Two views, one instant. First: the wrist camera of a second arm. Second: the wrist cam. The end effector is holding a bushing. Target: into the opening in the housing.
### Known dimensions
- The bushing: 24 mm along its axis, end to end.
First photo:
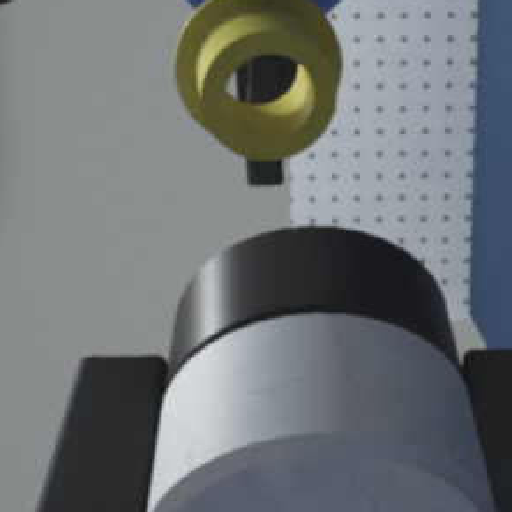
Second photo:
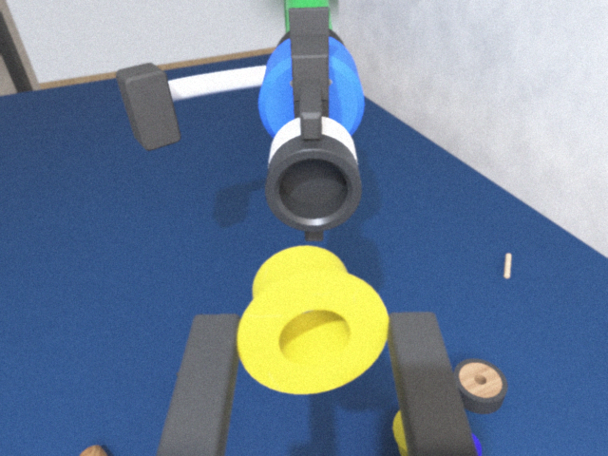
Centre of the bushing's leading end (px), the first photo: (270, 97)
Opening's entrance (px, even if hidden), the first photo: (311, 331)
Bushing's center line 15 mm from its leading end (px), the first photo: (262, 77)
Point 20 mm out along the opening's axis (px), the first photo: (307, 250)
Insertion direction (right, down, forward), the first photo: [0.04, 0.57, -0.82]
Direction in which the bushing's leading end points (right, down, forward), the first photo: [0.17, 0.41, -0.90]
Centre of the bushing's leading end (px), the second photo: (301, 288)
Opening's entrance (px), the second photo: (313, 193)
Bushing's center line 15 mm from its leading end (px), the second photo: (309, 318)
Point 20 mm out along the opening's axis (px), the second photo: (313, 218)
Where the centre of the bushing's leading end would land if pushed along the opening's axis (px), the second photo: (303, 180)
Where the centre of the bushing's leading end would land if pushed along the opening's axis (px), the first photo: (267, 313)
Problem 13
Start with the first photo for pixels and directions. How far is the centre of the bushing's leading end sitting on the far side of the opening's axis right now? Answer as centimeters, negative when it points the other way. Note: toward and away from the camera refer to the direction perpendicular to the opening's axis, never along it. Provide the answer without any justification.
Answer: -0.42
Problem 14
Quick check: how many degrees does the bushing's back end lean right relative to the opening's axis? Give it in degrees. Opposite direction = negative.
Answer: -7
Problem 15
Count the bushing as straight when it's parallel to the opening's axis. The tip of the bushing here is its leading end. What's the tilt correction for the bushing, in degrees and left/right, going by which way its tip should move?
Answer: 7° left
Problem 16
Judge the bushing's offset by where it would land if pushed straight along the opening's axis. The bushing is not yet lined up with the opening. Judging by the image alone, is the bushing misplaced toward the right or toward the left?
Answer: Toward the left
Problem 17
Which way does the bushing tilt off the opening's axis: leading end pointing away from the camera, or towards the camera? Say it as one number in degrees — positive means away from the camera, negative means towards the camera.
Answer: -10
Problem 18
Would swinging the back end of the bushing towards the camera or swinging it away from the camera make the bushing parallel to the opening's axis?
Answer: Towards
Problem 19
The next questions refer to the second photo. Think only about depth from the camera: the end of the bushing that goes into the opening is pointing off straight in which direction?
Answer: Away from the camera
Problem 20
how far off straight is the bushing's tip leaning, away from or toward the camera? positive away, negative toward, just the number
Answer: +8°
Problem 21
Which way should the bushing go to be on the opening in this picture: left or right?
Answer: right
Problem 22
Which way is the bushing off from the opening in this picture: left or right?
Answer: left
